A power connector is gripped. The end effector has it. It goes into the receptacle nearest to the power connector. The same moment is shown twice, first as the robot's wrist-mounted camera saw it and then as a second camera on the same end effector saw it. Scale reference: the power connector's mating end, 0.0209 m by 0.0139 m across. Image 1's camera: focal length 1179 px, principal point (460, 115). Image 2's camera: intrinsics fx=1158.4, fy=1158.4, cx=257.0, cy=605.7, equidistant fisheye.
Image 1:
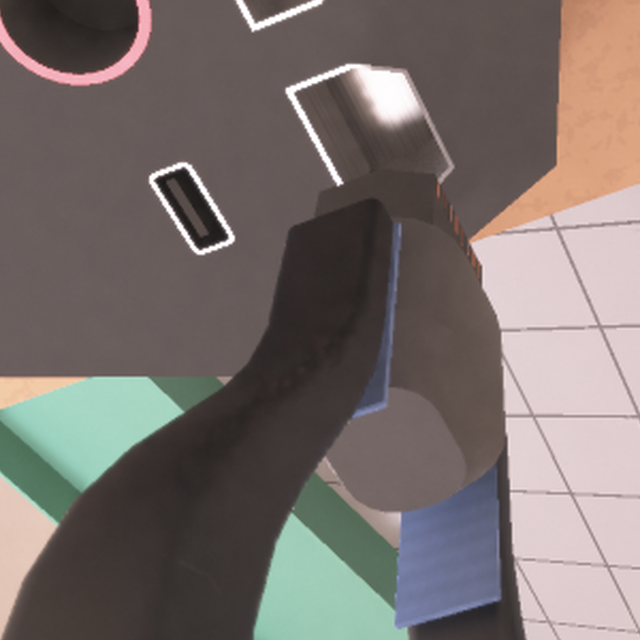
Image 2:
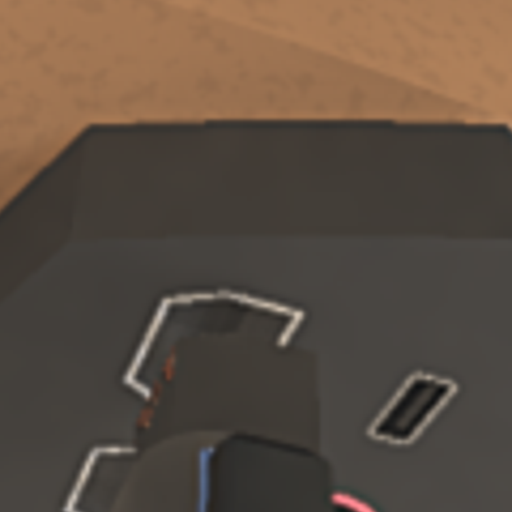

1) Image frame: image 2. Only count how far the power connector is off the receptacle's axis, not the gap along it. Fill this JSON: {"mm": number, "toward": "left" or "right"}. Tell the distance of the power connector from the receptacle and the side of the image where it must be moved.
{"mm": 1.4, "toward": "left"}
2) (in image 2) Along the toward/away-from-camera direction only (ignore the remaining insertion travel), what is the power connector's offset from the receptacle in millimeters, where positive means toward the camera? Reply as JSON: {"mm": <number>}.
{"mm": 8.1}
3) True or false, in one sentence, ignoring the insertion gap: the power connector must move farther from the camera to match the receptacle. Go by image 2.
True, it must move farther from the camera.
